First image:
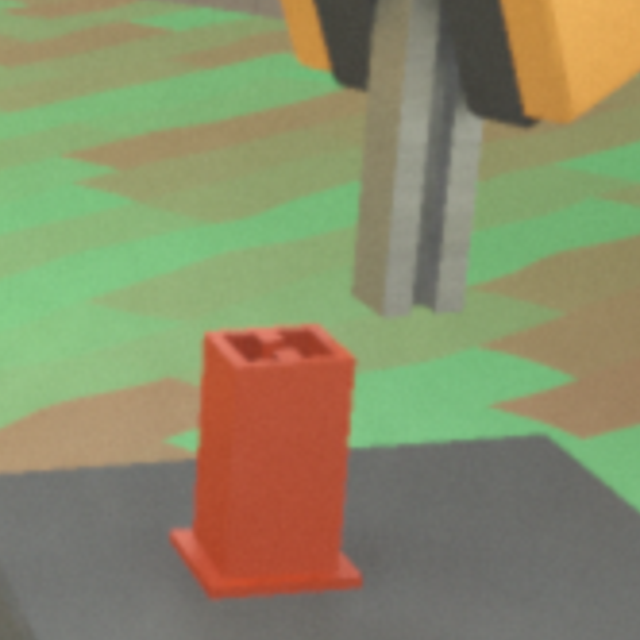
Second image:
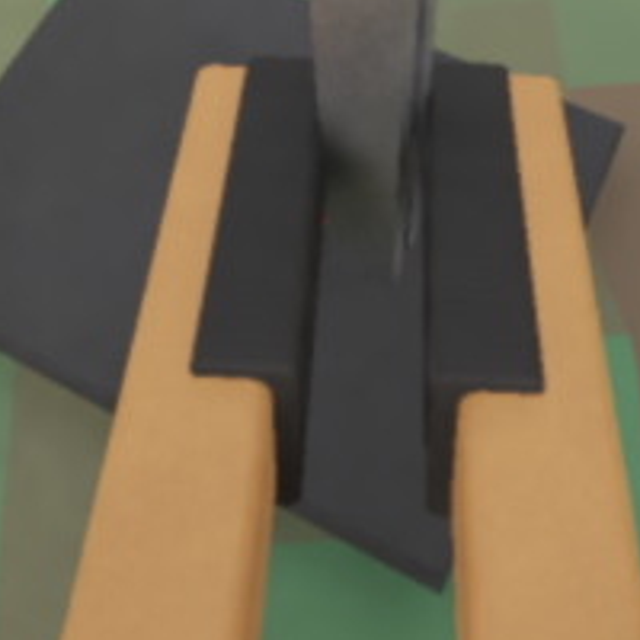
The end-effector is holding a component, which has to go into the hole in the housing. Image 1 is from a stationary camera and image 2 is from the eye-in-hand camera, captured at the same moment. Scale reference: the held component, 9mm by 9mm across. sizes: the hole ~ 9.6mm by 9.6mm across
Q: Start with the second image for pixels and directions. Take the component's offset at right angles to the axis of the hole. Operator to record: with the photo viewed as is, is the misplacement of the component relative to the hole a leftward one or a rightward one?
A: Rightward
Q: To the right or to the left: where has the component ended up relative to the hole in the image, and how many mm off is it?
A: To the right, 2 mm
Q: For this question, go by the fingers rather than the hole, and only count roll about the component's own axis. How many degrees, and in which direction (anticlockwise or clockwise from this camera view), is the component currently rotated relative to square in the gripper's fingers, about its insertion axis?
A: 20.7°, clockwise
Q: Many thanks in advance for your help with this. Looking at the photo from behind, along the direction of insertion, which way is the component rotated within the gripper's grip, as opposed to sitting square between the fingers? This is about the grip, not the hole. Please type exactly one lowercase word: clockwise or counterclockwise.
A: clockwise
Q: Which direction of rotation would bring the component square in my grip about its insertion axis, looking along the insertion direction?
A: Counterclockwise
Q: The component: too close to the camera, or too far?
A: Too close
